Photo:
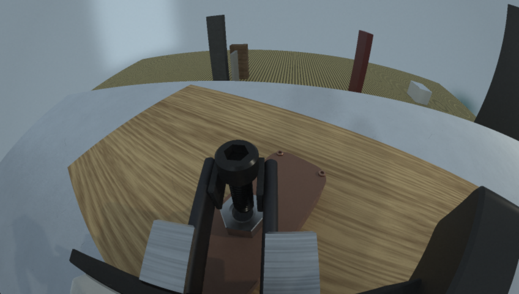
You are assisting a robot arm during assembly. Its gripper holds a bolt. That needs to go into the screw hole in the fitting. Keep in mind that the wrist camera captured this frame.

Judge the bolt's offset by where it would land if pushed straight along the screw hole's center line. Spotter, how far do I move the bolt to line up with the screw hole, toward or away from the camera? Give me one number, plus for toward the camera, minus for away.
+1 mm
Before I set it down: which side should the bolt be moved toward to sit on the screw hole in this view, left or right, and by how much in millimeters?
Left, 1 millimeter
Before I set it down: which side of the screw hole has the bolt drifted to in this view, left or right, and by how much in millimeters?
Right, 1 millimeter
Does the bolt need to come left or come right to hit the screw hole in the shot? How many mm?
Left, 1 mm
